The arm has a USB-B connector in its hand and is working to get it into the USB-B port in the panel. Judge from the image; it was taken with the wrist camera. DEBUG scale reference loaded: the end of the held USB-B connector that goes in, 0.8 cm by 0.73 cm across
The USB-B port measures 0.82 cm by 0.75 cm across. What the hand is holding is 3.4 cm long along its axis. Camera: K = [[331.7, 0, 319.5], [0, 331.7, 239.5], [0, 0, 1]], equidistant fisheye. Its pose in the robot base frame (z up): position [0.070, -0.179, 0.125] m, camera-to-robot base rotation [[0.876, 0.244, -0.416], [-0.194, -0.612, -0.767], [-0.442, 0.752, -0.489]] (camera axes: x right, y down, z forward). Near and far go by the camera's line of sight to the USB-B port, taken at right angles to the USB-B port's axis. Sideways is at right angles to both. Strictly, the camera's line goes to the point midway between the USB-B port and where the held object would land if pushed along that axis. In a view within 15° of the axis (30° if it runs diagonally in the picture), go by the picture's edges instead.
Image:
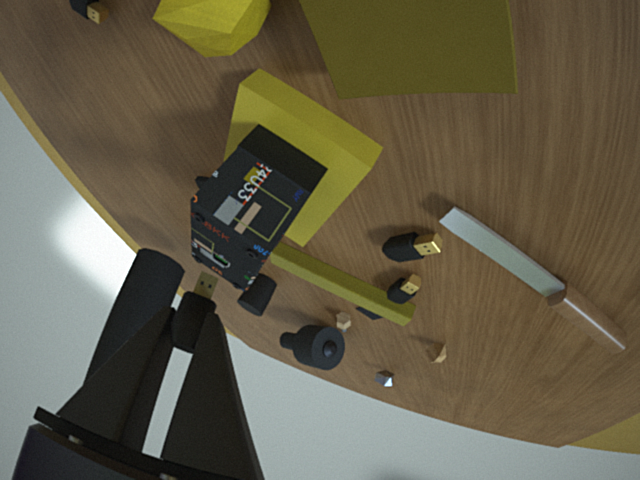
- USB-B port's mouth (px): (220, 260)
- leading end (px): (208, 278)
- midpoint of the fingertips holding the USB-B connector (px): (194, 316)
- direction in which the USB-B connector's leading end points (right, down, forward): [0.10, -0.70, 0.71]
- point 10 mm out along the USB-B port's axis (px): (208, 278)
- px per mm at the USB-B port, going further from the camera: 0.6
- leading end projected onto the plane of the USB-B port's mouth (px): (222, 259)
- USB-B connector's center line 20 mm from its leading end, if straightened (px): (182, 316)

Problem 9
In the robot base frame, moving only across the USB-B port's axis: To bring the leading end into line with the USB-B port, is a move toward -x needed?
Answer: yes

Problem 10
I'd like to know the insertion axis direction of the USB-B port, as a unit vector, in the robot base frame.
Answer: [0.00, 0.00, -1.00]

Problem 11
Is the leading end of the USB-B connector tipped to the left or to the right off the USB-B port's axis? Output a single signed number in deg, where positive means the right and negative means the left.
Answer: -11

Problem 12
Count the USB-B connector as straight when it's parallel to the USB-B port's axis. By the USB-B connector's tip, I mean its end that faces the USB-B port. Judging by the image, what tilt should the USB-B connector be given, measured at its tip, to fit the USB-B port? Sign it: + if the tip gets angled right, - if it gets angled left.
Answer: 11°

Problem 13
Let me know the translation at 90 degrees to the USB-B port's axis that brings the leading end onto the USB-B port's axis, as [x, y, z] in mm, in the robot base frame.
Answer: [-2.2, -2.0, 0.0]

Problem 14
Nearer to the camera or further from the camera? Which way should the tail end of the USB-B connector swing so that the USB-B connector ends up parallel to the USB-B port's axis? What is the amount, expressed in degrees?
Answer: 21 degrees further
